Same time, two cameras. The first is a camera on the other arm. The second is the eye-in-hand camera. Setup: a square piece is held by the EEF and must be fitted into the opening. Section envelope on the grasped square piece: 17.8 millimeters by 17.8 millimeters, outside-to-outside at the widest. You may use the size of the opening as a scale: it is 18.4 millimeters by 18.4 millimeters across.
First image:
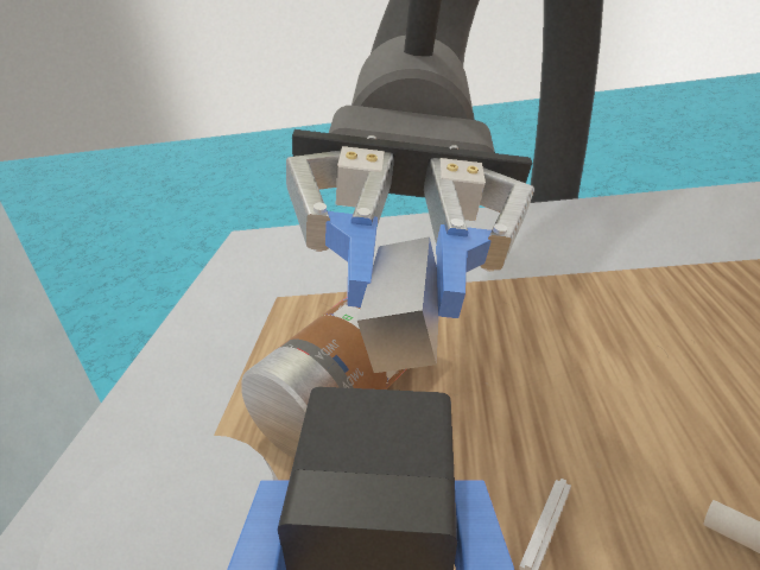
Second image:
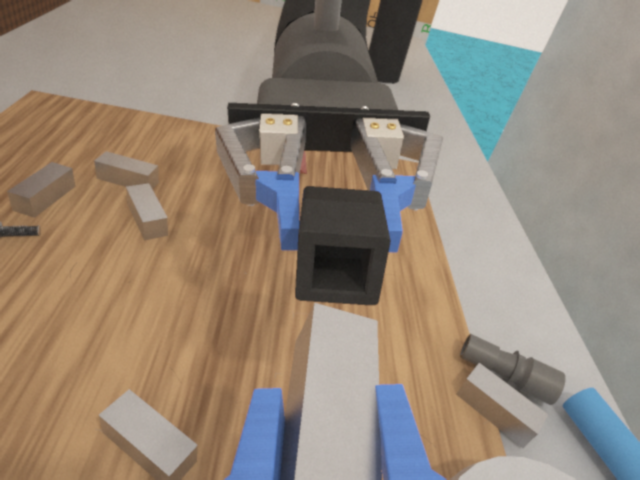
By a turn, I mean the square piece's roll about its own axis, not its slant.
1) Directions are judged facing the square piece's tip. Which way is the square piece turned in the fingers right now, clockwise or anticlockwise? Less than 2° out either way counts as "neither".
anticlockwise
